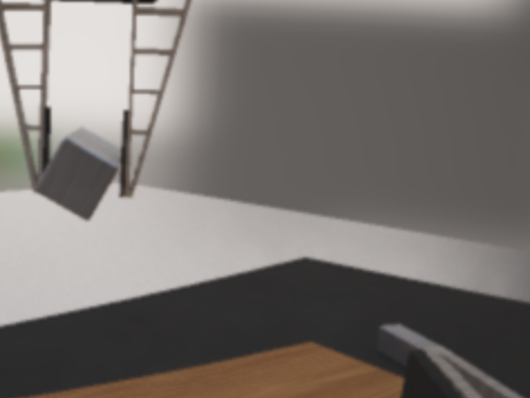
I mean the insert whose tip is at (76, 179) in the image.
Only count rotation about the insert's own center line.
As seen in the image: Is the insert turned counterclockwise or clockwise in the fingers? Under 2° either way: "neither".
clockwise
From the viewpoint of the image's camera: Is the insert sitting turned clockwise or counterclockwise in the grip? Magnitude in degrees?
27° clockwise
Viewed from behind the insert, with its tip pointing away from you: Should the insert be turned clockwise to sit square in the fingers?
yes
